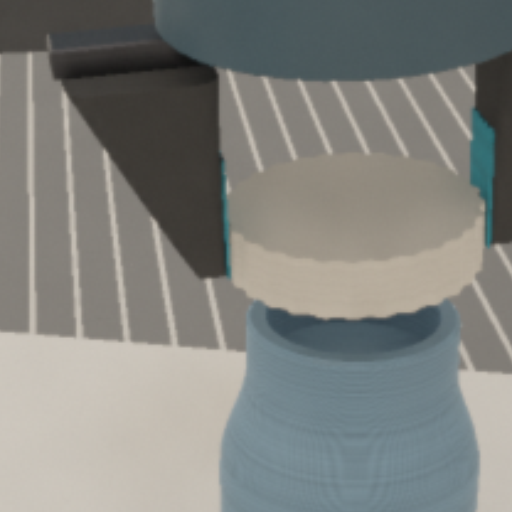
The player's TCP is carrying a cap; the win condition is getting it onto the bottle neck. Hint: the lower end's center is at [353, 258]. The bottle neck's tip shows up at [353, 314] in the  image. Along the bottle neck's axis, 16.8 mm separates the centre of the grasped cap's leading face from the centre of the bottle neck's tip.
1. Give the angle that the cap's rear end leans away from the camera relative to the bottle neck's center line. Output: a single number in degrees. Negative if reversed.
-2
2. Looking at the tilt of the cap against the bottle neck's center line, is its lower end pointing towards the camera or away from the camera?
away
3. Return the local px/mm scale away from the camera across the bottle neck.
2.0
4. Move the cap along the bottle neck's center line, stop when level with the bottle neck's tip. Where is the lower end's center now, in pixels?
[351, 330]
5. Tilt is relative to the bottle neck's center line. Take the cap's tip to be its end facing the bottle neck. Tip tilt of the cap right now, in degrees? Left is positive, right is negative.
-2°
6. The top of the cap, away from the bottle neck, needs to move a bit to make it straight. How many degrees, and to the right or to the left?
2° to the right
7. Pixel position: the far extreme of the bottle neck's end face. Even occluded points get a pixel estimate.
[354, 271]
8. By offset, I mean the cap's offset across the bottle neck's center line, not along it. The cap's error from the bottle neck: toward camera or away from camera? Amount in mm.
Toward camera, 7.9 mm.
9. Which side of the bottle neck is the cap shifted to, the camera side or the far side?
The camera side, 7.9 mm.
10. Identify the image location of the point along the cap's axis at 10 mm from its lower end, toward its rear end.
[352, 214]
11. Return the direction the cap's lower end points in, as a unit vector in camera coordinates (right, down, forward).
[0.04, 0.84, 0.55]
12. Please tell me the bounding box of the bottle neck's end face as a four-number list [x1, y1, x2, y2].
[250, 271, 456, 361]
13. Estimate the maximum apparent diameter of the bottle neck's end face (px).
206
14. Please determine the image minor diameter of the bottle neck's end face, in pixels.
90
